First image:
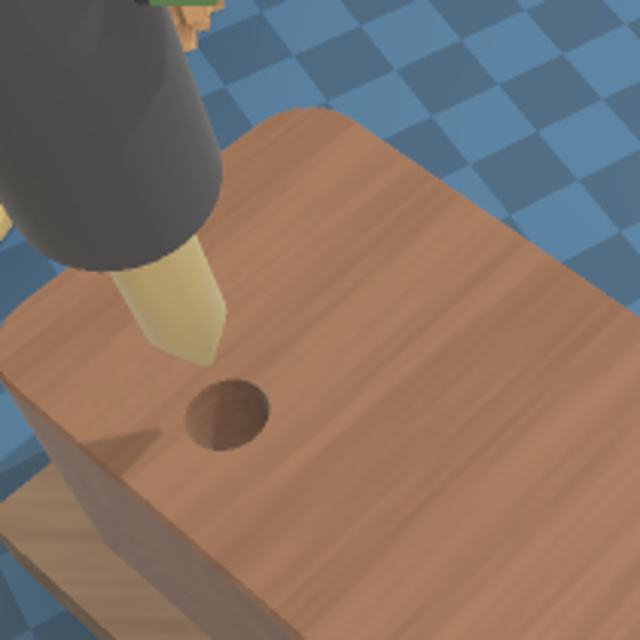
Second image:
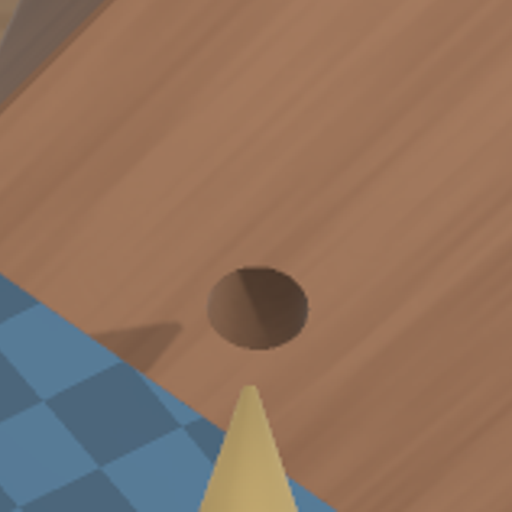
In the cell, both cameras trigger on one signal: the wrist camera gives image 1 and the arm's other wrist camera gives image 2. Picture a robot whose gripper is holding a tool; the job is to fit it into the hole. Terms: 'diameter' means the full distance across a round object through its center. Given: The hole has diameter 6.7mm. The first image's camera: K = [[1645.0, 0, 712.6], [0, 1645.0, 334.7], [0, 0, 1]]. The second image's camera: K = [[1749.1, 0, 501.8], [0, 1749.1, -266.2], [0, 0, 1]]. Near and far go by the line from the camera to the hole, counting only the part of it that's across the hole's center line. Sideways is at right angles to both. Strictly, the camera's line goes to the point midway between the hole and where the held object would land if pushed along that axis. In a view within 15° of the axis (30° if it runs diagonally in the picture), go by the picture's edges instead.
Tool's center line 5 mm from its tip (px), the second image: (248, 461)

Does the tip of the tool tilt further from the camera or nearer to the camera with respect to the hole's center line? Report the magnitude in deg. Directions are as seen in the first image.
13° further
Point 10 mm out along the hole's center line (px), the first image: (195, 343)
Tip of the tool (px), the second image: (249, 389)
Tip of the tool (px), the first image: (206, 361)
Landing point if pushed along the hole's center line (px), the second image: (261, 308)
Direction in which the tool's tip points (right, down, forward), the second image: [-0.11, -0.55, 0.83]
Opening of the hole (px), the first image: (227, 414)
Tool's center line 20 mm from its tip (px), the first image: (149, 247)
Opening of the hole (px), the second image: (257, 308)
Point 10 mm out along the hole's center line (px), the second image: (241, 418)
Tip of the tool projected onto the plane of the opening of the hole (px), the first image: (230, 414)
